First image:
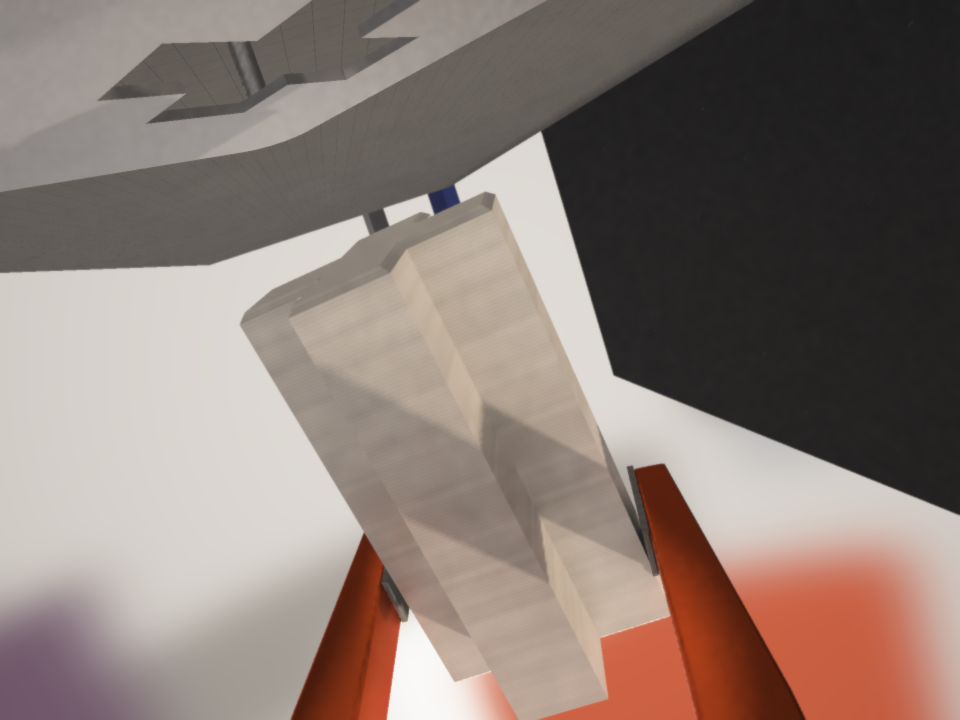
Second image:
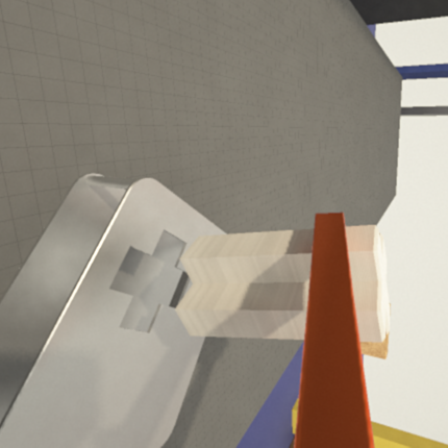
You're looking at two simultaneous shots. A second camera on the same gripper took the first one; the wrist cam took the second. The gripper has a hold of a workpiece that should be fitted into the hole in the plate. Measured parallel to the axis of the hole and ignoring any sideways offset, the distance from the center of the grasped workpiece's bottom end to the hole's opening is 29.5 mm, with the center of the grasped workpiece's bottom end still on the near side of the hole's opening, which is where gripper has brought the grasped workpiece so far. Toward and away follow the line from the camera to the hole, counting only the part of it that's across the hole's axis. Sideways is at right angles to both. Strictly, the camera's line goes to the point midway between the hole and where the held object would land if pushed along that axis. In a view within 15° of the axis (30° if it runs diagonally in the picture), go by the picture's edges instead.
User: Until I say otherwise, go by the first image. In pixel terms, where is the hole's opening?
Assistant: (274, 65)
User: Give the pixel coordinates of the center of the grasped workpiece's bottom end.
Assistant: (367, 250)
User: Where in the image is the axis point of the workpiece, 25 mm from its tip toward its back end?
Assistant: (437, 386)
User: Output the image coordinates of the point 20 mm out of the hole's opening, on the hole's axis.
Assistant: (322, 198)
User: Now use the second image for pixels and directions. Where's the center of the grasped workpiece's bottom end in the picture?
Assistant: (205, 284)
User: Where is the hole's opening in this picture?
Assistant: (156, 280)
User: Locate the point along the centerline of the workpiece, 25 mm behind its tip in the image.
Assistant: (256, 283)
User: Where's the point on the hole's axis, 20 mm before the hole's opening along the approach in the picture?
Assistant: (190, 287)
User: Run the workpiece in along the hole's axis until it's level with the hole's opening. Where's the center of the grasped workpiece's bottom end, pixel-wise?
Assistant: (154, 274)
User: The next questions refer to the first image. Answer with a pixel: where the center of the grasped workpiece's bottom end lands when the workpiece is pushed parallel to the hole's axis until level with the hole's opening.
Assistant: (298, 57)
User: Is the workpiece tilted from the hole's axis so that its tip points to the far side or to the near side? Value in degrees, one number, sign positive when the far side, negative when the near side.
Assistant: -6
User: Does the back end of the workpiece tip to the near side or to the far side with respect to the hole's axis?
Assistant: far side
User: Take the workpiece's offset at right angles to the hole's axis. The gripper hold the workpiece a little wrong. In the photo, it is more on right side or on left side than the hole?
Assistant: Right side
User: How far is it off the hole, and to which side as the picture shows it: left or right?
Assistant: 4 mm to the right
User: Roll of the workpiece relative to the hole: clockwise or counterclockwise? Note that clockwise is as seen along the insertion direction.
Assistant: clockwise
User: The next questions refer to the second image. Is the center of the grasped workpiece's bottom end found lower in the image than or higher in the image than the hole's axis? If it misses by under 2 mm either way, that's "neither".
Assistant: higher
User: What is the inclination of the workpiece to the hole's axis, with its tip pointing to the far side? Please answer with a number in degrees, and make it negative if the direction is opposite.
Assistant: -1
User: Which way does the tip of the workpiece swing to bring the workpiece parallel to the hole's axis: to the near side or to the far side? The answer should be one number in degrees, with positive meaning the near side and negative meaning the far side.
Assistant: -1
